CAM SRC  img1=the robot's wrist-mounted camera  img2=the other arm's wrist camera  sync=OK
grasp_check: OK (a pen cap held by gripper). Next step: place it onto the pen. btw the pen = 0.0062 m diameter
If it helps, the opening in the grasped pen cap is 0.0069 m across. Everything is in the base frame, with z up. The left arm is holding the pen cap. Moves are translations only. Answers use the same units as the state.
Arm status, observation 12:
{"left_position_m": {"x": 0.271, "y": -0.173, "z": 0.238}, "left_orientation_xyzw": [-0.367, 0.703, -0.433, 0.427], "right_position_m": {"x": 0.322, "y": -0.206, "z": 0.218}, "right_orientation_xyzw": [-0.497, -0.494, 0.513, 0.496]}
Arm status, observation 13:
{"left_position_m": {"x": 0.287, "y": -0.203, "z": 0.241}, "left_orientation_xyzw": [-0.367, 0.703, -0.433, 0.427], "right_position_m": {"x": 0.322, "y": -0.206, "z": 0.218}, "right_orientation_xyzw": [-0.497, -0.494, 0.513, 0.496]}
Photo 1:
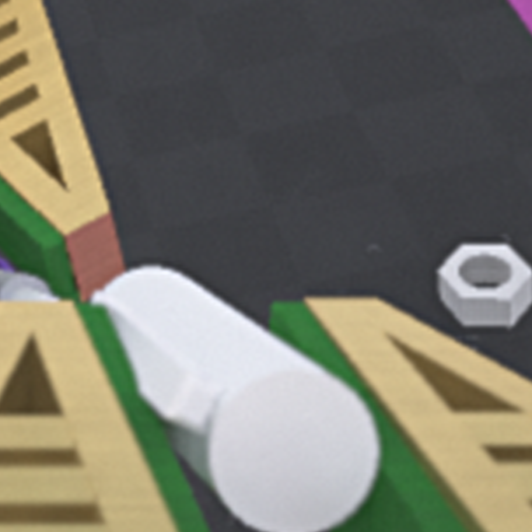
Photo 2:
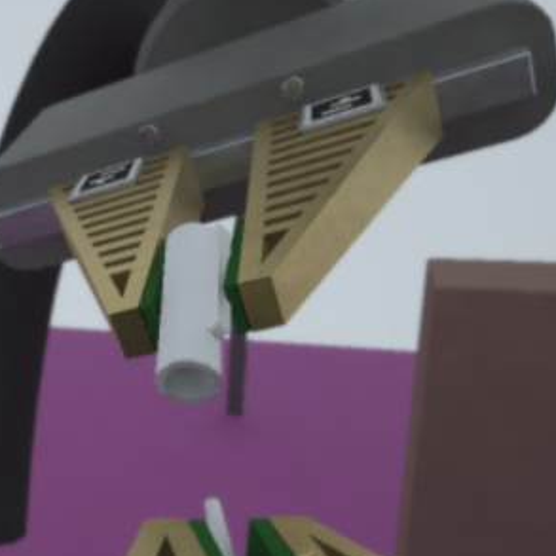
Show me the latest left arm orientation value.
[-0.367, 0.703, -0.433, 0.427]
